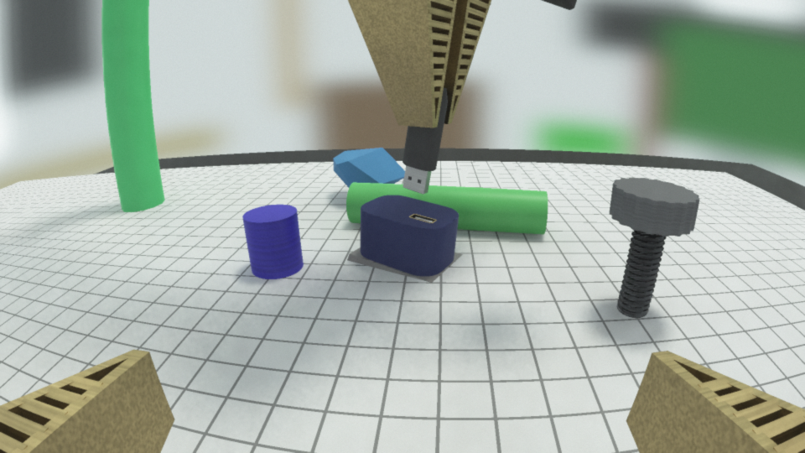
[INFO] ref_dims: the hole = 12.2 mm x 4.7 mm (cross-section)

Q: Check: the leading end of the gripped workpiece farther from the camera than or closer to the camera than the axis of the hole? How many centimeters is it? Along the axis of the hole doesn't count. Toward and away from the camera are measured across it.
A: 0.15 cm closer

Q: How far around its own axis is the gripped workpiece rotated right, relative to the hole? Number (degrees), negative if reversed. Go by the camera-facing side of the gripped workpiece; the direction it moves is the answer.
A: -1

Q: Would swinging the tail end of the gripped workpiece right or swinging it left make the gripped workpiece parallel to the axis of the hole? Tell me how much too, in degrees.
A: 5° left

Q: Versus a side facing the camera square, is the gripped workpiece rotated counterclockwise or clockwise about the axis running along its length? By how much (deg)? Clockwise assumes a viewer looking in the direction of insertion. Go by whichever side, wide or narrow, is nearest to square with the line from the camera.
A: 28° clockwise

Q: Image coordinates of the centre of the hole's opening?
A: [422, 218]

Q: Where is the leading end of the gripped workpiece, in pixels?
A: [415, 190]

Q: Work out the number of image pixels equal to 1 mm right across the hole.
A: 2.0

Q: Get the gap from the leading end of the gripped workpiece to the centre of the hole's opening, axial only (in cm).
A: 1.52

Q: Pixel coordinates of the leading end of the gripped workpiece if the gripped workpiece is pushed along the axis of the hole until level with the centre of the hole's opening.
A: [413, 218]

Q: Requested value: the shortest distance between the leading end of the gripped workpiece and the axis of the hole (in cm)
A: 0.50
